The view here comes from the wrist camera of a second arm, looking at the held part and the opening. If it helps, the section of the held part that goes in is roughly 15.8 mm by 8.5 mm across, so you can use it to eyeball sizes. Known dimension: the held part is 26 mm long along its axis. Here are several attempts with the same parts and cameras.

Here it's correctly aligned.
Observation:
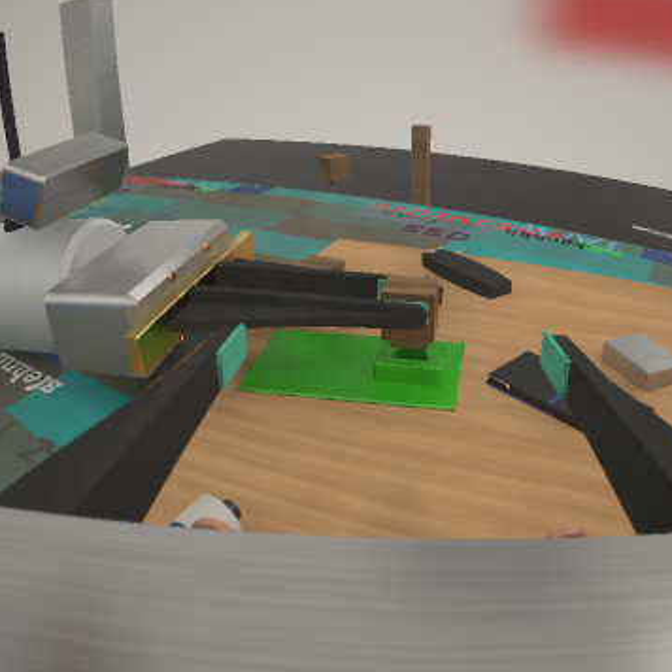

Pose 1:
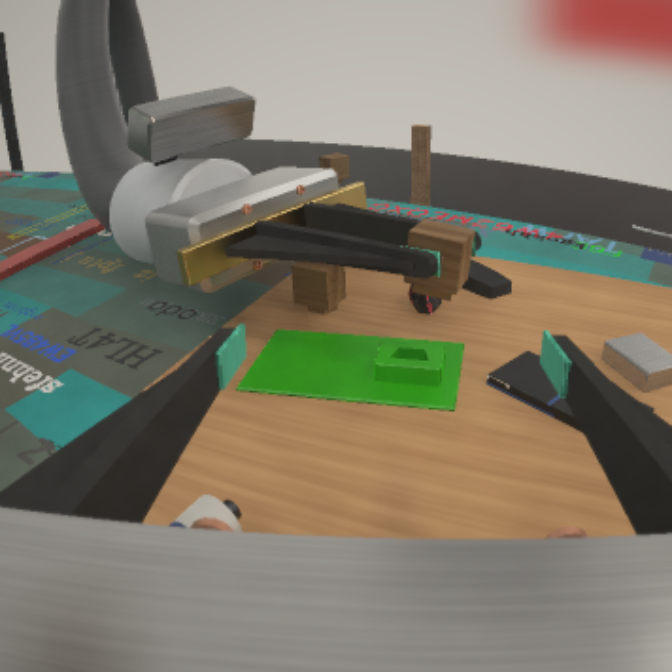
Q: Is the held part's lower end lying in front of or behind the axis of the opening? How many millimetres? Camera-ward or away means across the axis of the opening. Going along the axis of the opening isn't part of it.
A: In front, 0.7 mm

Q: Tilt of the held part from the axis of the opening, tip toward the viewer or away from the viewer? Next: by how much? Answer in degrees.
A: Away, 1°

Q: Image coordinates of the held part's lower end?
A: [434, 292]

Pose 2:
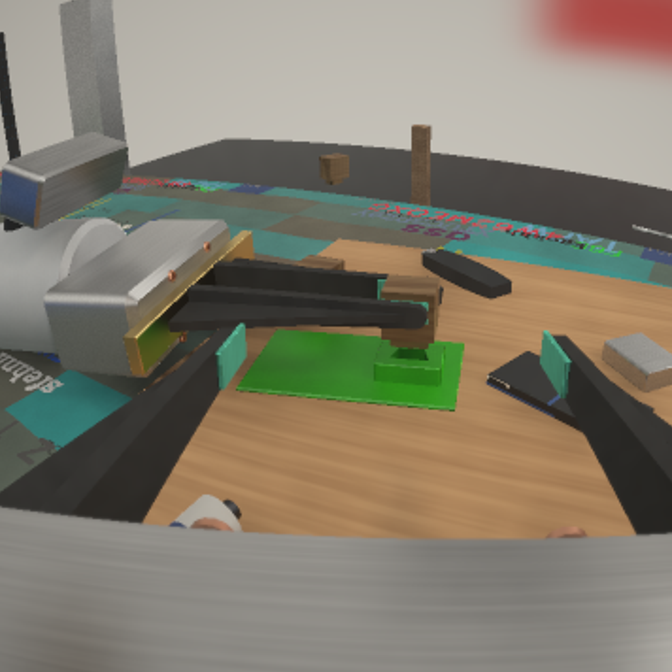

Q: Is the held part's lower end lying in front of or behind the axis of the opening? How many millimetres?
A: In front, 0.2 mm

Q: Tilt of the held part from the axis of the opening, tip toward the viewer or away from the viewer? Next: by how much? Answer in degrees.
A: 0°

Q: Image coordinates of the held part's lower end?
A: [410, 343]

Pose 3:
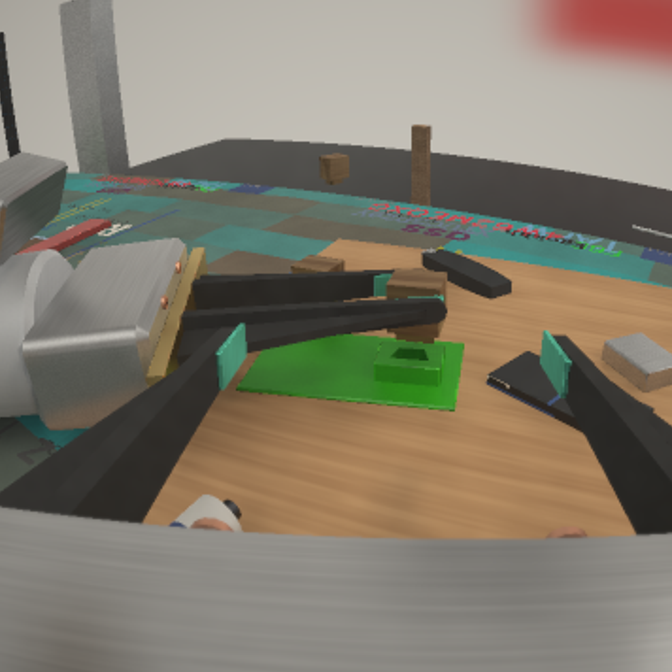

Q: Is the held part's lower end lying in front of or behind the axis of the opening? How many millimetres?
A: In front, 0.3 mm

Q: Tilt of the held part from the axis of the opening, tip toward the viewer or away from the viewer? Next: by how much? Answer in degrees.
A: 0°

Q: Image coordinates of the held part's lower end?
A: [416, 337]

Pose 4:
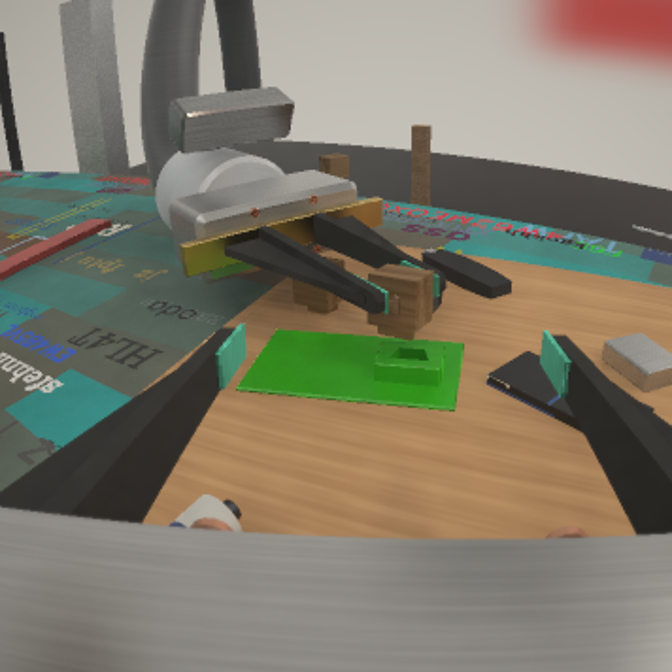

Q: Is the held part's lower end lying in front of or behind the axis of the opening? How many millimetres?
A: In front, 1.3 mm

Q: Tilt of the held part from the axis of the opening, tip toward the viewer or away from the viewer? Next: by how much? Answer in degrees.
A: Toward, 6°

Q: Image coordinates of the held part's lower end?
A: [399, 334]

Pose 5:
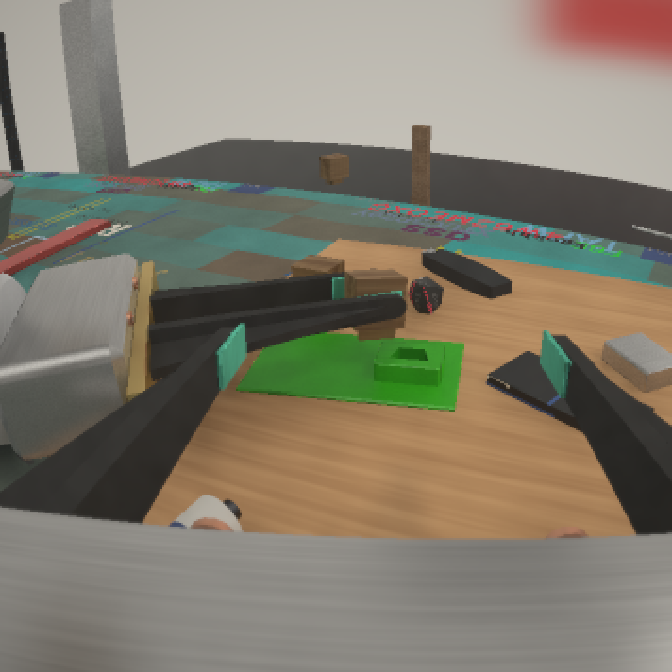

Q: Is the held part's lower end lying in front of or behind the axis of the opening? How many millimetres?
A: Behind, 1.4 mm

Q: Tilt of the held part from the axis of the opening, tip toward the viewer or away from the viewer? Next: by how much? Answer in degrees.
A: Toward, 11°

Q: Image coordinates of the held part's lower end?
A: [373, 336]
